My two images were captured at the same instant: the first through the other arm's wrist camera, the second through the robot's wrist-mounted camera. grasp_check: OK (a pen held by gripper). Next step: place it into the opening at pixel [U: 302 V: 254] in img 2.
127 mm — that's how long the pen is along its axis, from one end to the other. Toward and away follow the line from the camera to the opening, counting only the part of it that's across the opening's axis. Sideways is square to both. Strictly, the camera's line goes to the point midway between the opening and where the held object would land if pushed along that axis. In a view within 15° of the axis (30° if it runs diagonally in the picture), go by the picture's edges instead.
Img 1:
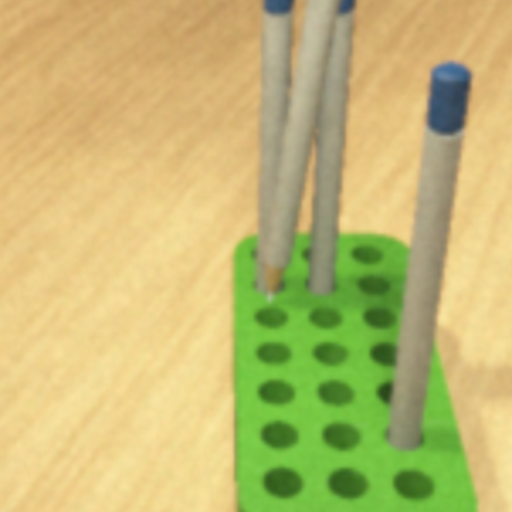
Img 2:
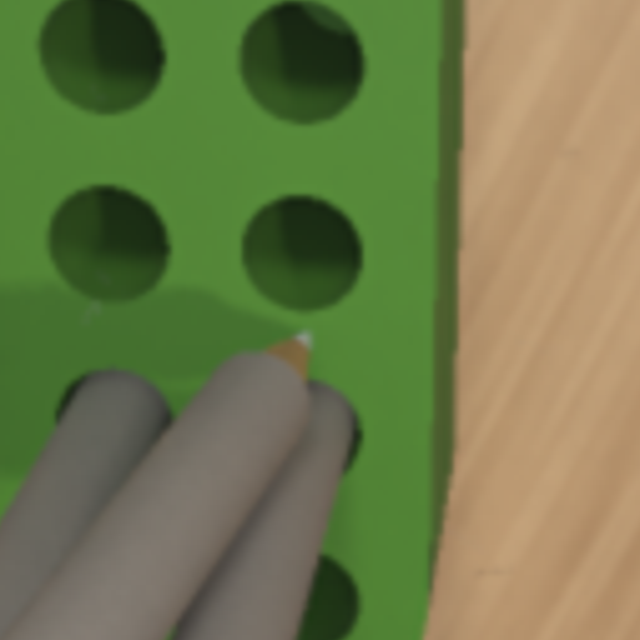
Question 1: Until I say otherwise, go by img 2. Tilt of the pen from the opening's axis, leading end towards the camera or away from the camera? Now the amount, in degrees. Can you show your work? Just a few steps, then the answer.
If it were straight, the pen would be seen about 20° from end-on
It's seen about 23° from end-on
Its tail end leans 23 - 20 = 3° away from the camera, so its leading end points towards the camera
So: towards, 3°
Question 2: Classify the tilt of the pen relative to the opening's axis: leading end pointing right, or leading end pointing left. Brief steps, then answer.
Leading end at (306, 337)
50 mm back along its center line: (101, 616)
If it were straight, that would be at (203, 615)
The difference has a component of 94.2 px left
At about 17.97 px/mm, that's 94.2 / 17.97 = 5.2 mm
Its tail end leans asin(5.2 / 50) = 6° that way, so its leading end points right
So: right
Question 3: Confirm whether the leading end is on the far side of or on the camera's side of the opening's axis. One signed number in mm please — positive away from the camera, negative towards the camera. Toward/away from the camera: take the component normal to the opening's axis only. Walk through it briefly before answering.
Img 2: leading end at (306, 337), opening at (302, 254)
Img 1: leading end at (269, 301), opening at (271, 317)
Let g be the gap along the axis, d the offset away from img 2's camera, and s the offset to the right in img 2
s ≈ 2.5 mm
In img 2 it looks 5.6 mm out along the axis: 0.31 g + 0.95 d - 0.02 s = 5.6
In img 1 it looks 4.2 mm out along the axis: 0.77 g + 0.61 d + 0.18 s = 4.2
Solving: g = 0.2 mm, d = 5.9 mm
So: 5.9
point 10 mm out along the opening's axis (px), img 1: (272, 287)
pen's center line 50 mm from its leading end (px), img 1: (298, 141)
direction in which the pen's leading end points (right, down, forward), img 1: [-0.08, 0.84, 0.53]
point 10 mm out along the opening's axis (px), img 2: (285, 294)
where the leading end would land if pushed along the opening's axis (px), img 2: (306, 336)
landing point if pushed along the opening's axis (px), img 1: (269, 302)
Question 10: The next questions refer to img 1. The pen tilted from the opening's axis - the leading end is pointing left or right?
left
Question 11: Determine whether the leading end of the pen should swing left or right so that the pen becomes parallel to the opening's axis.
right
